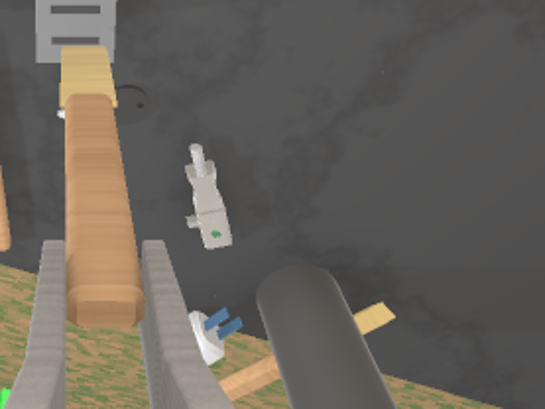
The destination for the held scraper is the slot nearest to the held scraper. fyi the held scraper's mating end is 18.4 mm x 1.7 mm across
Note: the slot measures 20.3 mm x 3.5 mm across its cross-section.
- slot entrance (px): (75, 41)
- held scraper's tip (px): (83, 47)
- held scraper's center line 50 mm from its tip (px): (88, 101)
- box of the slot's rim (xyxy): [51, 37, 99, 44]
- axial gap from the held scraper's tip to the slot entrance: 10 mm
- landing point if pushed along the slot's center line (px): (83, 36)

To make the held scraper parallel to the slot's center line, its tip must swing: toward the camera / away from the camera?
toward

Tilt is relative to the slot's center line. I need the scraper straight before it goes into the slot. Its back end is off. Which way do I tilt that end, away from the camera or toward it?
Away from the camera.

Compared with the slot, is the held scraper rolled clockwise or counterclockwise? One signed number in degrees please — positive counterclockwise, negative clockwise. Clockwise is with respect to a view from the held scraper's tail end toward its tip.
-0.3

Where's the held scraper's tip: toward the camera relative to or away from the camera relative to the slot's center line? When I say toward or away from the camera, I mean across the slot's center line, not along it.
toward
